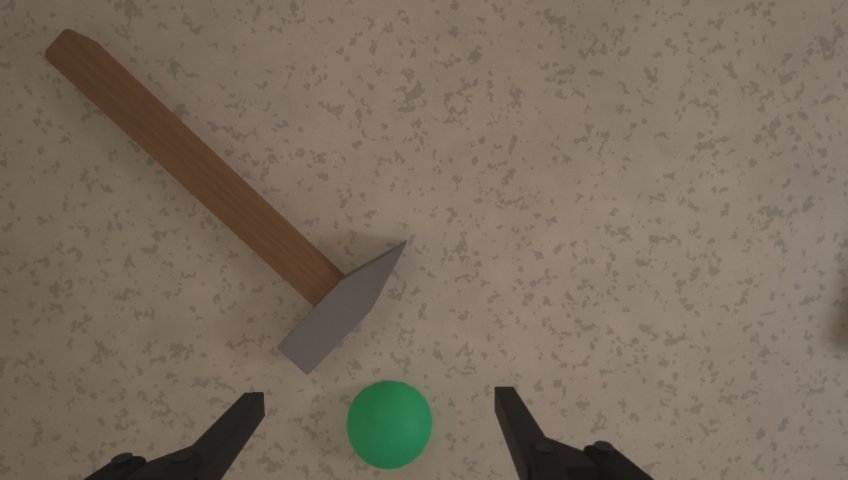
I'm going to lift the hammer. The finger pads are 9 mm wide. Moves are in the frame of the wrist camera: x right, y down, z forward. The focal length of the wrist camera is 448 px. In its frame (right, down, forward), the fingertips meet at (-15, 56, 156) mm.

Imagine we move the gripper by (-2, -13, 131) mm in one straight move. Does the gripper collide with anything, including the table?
Yes.

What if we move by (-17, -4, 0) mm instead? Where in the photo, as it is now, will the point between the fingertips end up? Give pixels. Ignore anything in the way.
(330, 388)

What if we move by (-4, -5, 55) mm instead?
(383, 348)

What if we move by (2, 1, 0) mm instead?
(386, 405)

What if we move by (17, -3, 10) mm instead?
(428, 385)

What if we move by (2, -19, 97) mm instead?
(399, 305)

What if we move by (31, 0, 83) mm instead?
(453, 345)

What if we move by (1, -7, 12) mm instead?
(384, 371)
